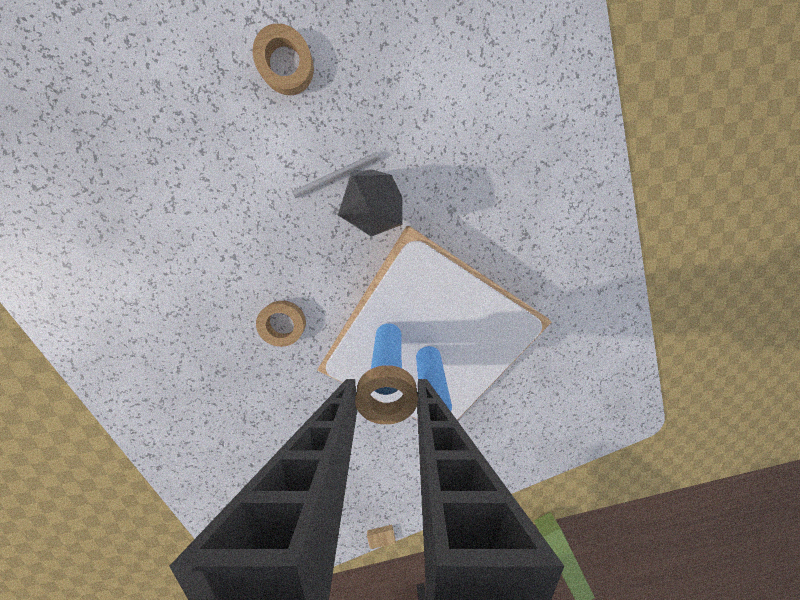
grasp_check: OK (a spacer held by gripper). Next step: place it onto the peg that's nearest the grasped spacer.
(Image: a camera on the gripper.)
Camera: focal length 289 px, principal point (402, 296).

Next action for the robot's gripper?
Swing the spacer's tail end 2.0° left, pivoting on its leading end. Move the spacer 0.8 mm left and 0.8 mm toward the camera. Then push it straight on.
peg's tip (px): (385, 384)
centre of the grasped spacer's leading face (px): (386, 389)
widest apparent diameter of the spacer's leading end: 60 px
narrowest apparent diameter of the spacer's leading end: 46 px
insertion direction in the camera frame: [-0.01, -0.39, 0.92]
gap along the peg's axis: 2.1 mm
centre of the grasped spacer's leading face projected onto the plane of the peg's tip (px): (387, 386)
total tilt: 2.2°
